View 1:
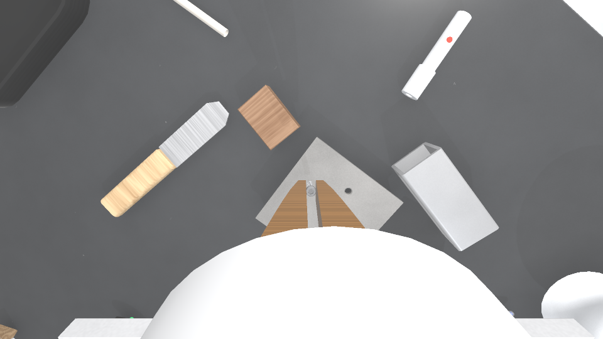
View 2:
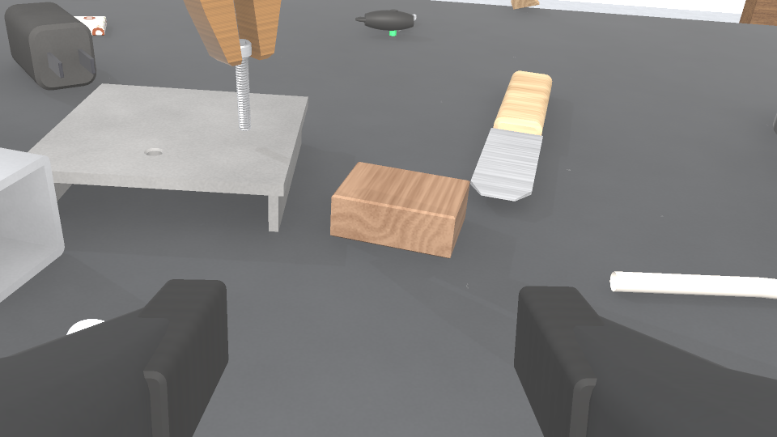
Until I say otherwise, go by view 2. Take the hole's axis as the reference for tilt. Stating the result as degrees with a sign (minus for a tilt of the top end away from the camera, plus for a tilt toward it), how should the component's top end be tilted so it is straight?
-7°

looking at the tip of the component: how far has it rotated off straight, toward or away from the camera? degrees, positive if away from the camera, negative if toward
+7°

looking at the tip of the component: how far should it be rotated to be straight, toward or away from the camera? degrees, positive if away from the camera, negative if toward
-7°

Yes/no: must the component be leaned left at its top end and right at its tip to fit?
no

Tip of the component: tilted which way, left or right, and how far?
2° to the right

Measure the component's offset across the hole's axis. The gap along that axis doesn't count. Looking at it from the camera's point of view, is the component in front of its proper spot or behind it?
behind

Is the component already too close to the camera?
No

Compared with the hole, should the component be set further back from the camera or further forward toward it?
Further forward

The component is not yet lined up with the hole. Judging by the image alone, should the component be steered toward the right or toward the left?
Toward the left

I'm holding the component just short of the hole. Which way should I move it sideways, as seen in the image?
Left.
